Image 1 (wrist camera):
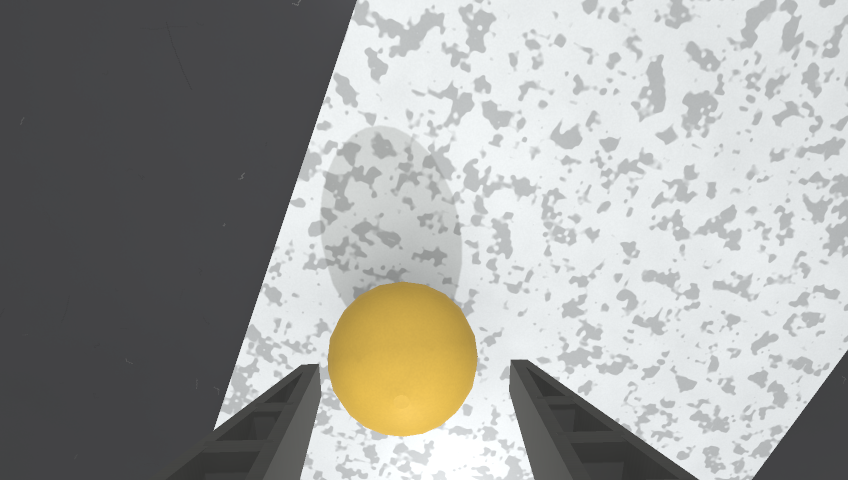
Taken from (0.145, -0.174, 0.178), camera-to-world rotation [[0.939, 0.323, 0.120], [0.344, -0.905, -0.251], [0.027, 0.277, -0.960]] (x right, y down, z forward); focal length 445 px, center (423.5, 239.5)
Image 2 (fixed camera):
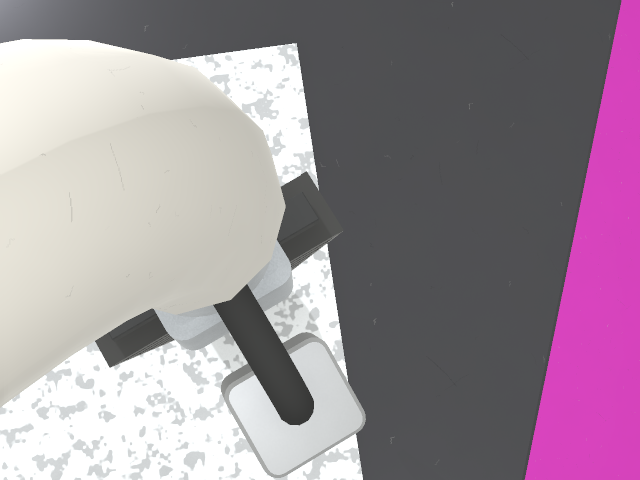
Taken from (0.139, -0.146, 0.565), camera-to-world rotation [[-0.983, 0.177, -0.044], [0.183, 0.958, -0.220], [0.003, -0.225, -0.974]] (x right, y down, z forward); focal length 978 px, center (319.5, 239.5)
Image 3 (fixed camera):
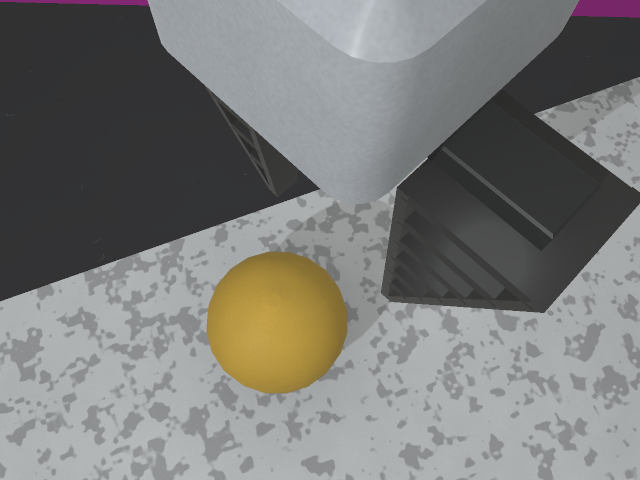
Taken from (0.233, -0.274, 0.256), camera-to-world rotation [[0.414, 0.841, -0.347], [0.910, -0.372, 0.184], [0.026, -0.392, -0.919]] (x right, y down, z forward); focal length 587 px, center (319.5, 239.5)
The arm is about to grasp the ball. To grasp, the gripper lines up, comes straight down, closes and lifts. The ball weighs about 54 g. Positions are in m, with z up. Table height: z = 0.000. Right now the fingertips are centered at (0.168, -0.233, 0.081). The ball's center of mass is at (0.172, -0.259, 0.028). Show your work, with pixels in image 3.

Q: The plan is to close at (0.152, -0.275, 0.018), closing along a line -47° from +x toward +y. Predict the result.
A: Open fingertips: (197, 351) and (247, 252)
Their height above the table: 0.018 m
Way in: clear.
The fingers overlap it by 0.027 m from their tips.
They meet a corner or a slope.
That's too steep for friction to hold.
Answer: It slips out as the fingers close.
